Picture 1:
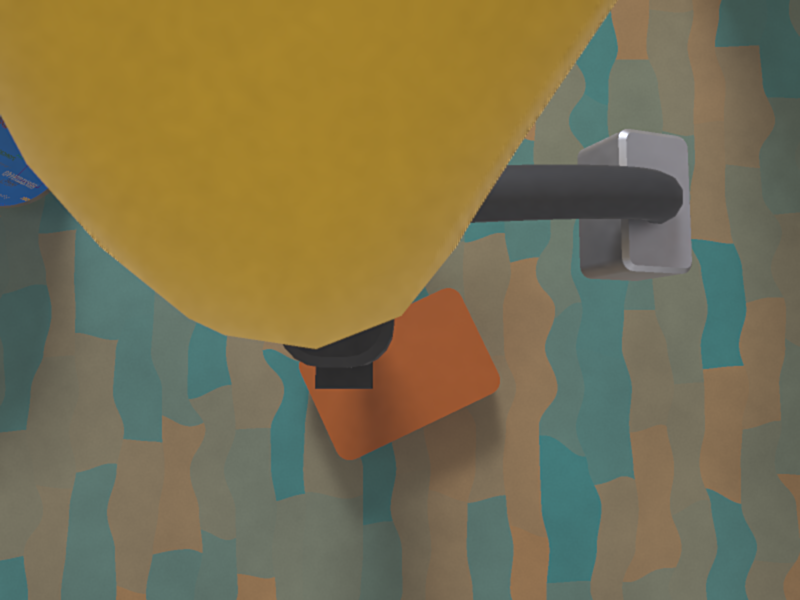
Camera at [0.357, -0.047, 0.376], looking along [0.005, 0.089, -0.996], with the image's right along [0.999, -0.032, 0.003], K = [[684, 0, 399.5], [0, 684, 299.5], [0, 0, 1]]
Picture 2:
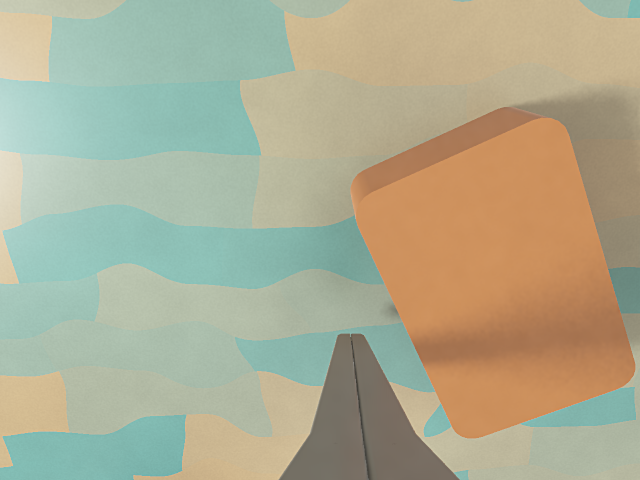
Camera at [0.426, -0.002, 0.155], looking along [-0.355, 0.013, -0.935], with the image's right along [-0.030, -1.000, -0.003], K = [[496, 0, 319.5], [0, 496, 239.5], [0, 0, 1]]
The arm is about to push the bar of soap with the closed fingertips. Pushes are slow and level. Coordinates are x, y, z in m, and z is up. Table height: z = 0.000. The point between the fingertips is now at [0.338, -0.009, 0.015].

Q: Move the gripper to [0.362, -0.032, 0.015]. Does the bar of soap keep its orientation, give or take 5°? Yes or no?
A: No
